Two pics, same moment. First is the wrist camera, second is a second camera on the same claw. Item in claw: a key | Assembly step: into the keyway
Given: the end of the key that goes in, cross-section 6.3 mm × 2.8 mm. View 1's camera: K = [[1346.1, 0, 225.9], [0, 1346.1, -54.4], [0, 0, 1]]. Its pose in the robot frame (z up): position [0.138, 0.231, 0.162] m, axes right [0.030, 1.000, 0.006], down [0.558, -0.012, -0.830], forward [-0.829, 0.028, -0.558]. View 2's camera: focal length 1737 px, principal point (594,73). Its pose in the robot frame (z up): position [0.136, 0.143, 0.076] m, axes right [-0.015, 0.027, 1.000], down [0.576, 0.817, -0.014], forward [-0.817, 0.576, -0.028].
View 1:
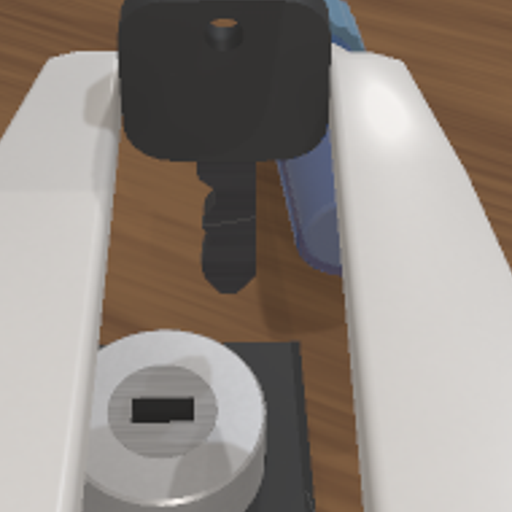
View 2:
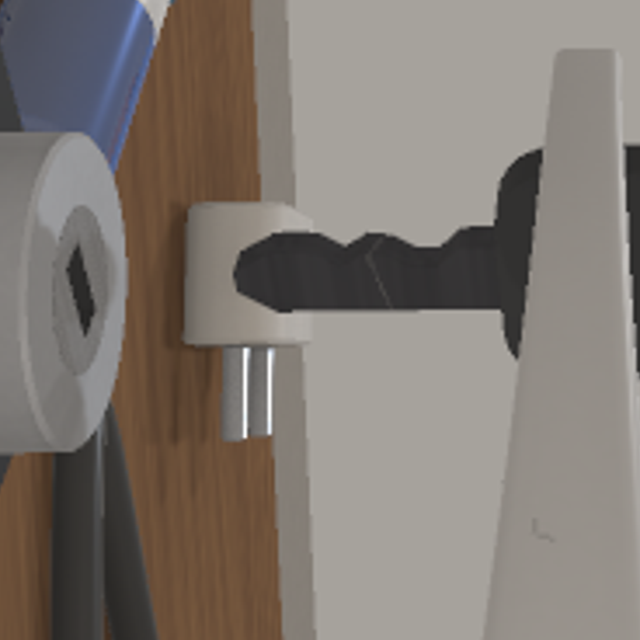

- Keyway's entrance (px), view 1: (162,410)
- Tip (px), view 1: (228,284)
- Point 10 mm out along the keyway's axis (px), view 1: (160,350)
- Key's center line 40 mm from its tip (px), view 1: (223,5)
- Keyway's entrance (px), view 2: (81,290)
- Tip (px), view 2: (238,271)
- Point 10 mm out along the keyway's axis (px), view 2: (217,288)
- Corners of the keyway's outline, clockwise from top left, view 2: (77,239), (95,309), (84,340), (65,269)
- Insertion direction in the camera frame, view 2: [-1.00, 0.01, 0.03]
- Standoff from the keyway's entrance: 8 mm
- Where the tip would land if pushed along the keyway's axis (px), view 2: (132,272)
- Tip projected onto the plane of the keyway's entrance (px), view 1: (227,334)
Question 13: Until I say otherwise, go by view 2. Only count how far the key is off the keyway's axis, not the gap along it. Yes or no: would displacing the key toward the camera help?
Yes
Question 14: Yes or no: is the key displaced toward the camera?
No
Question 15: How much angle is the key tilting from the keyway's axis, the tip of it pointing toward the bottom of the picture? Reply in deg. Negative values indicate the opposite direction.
0.2
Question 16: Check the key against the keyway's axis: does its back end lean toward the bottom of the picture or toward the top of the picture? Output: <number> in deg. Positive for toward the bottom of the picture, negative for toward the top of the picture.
-0.2
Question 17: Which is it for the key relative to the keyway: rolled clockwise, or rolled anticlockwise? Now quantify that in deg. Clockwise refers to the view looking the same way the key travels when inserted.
Clockwise, 1.9°
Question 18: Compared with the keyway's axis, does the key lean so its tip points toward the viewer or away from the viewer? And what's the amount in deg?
Away, 1.2°
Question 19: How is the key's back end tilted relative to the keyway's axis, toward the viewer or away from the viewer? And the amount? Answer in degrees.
Toward, 1.2°
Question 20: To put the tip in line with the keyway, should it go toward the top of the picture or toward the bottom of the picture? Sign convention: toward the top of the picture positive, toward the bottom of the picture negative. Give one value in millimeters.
-1
